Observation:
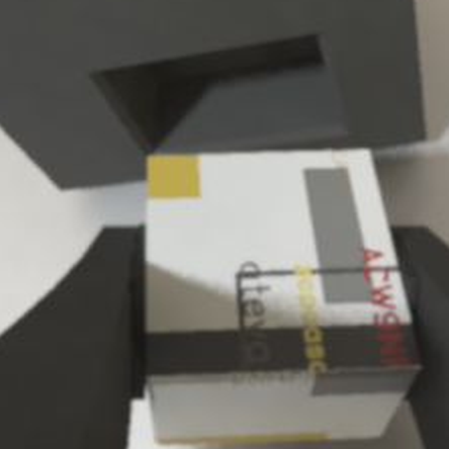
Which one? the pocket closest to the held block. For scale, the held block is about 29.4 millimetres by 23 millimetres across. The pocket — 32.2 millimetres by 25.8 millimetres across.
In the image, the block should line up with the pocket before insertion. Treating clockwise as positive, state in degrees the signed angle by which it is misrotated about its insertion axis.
+16°

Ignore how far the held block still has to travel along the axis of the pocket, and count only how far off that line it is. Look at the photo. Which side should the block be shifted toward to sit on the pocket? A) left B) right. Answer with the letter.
A

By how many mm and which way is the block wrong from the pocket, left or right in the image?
3.4 mm right

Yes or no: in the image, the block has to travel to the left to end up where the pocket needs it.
Yes

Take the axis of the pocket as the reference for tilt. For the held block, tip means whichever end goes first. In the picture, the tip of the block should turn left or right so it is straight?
right

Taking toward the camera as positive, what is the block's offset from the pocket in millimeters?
-1.5 mm

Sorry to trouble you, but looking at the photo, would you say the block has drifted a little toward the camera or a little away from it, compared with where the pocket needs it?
away

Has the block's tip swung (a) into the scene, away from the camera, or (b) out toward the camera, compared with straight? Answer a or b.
a

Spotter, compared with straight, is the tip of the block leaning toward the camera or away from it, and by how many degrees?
Away from the camera, 6°

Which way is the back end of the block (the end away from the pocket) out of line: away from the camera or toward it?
Toward it
